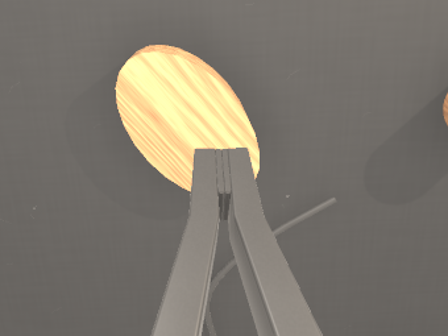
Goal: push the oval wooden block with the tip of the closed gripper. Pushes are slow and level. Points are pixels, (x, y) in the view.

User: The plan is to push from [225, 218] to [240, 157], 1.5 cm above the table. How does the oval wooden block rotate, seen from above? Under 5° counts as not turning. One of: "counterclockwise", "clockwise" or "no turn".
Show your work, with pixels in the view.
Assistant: In the view, it goes mostly up.
The center of mass is at [189, 121].
The push's line passes right of the center of mass.
Pushing up, right of the center of mass, turns it counterclockwise.
Answer: counterclockwise
